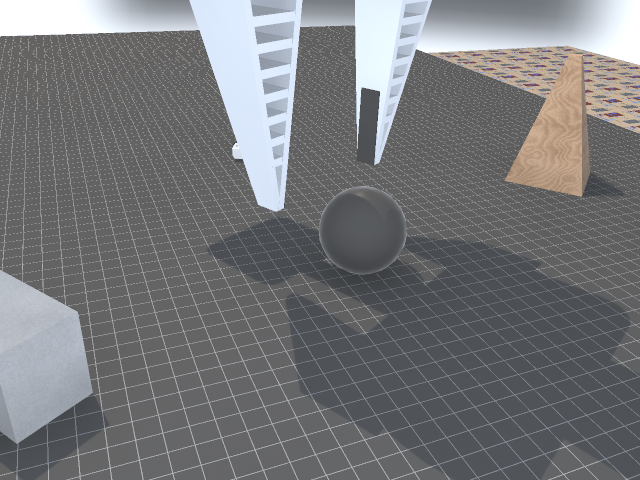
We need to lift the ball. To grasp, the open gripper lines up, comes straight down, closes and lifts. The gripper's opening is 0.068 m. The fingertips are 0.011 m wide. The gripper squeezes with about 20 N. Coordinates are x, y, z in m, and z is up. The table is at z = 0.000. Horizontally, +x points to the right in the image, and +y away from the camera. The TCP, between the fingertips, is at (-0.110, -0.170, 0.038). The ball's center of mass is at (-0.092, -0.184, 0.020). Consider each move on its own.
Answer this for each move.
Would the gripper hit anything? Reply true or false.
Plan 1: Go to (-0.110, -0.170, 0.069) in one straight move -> false
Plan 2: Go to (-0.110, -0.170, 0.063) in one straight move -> false
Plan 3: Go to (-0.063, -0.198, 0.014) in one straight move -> false
